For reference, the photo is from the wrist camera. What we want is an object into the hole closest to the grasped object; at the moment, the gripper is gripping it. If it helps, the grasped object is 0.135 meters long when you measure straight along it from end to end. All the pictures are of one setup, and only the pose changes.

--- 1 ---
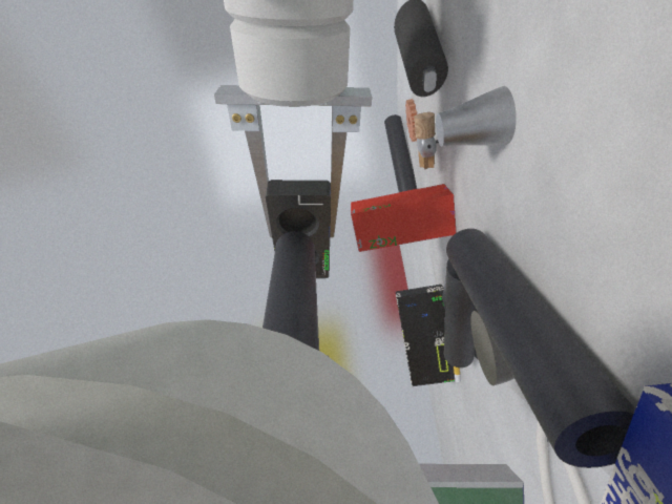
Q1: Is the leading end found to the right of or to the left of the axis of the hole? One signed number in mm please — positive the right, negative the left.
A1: -0.5
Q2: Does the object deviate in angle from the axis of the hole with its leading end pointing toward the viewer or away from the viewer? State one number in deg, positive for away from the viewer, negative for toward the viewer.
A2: 22
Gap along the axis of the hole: 21.9 mm

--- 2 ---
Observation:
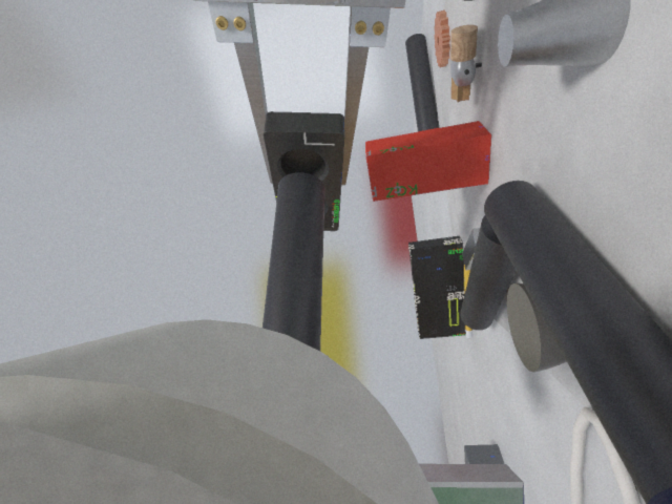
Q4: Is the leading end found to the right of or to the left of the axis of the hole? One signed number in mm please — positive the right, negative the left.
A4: 0.0
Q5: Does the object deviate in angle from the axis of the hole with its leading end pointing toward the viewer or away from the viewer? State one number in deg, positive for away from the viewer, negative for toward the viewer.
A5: 0
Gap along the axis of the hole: 16.0 mm

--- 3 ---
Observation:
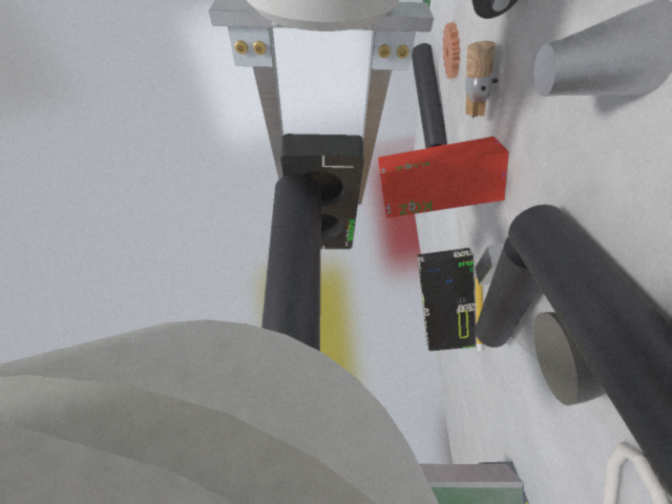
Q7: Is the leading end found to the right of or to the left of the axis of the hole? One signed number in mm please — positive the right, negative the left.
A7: -12.7
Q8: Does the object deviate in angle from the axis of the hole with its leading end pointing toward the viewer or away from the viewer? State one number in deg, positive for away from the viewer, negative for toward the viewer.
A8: 0
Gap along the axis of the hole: 0.9 mm

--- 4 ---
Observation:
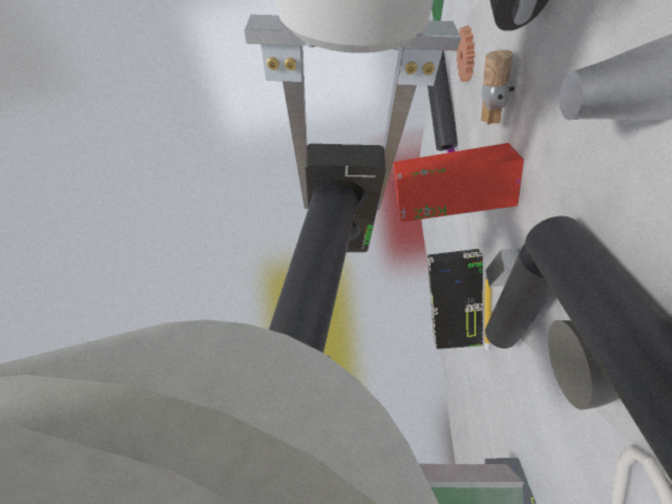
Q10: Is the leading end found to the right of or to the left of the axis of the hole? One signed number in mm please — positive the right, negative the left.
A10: -3.3
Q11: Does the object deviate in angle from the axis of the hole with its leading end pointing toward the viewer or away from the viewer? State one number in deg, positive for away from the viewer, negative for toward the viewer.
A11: 5
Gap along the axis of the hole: 3.0 mm

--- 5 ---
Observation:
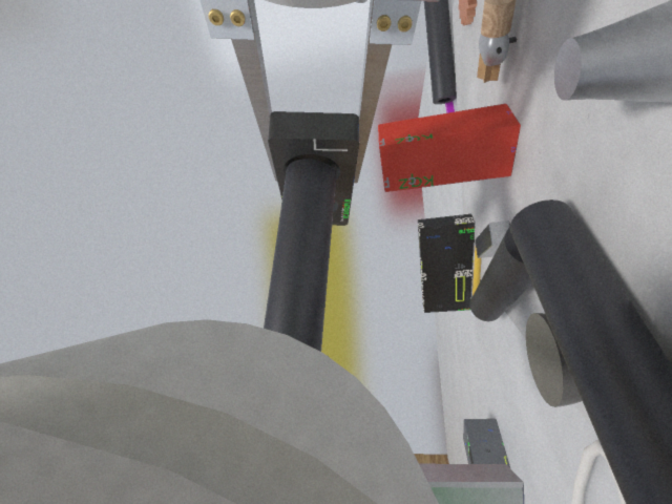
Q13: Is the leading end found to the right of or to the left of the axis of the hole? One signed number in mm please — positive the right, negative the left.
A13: -0.2
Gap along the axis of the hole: 3.0 mm

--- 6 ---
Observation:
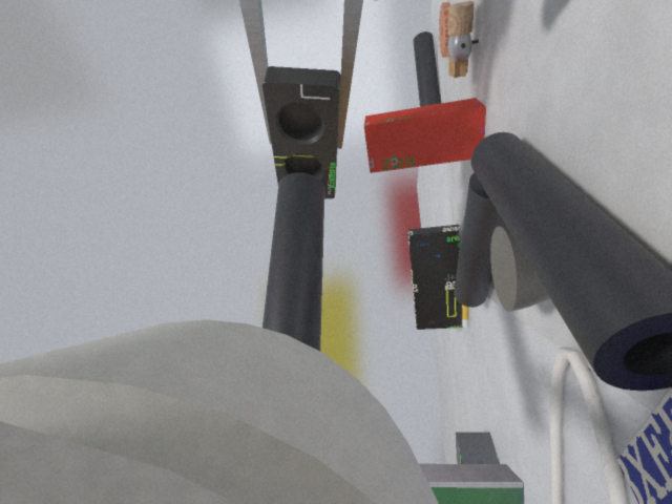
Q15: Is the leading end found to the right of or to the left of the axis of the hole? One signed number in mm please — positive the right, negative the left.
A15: 7.2
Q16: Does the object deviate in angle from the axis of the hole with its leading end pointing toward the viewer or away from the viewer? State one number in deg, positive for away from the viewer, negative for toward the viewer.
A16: -2
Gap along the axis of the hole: 46.0 mm

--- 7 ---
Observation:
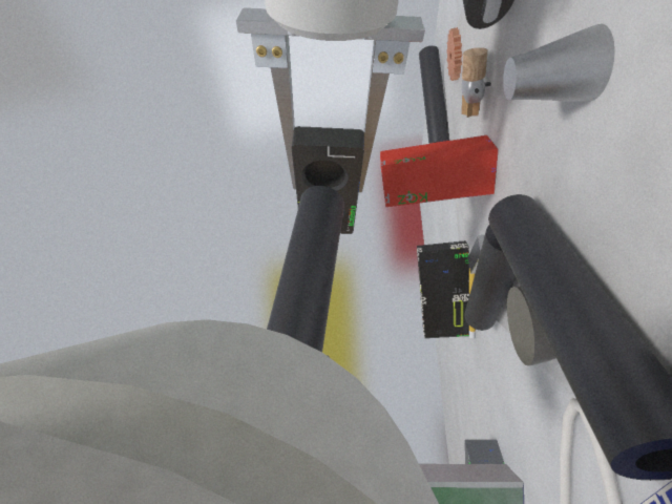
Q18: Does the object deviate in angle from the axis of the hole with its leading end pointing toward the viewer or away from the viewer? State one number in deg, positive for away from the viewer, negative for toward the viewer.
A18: 7
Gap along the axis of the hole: 26.7 mm

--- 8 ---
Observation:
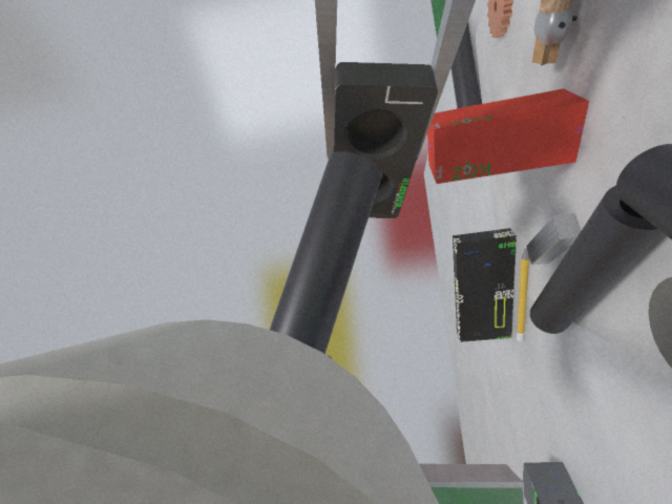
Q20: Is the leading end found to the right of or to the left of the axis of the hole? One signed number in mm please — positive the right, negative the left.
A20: -10.5
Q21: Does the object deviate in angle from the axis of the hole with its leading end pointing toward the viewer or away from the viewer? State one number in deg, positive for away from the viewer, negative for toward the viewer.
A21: -19
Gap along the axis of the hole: 15.3 mm
